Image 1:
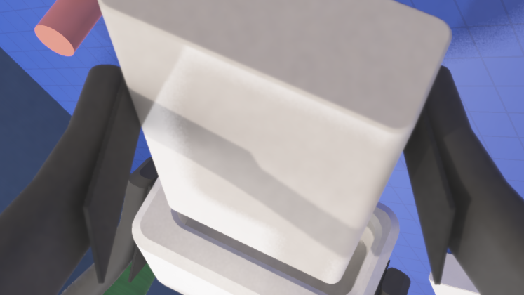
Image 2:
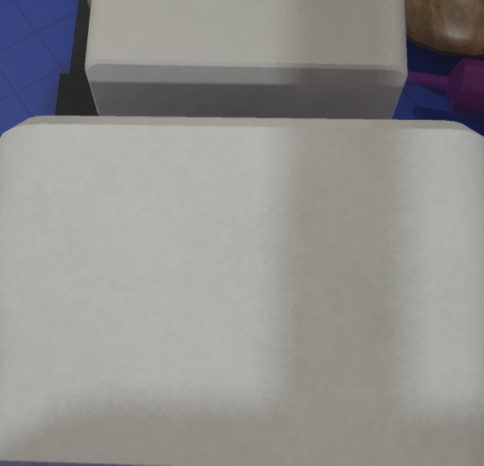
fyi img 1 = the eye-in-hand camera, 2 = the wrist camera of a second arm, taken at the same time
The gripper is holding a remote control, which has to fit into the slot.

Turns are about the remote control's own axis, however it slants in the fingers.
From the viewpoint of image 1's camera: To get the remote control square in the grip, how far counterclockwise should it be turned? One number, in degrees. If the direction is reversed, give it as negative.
+25.4
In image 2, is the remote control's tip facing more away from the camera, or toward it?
toward
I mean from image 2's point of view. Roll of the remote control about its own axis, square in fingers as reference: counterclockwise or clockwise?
counterclockwise
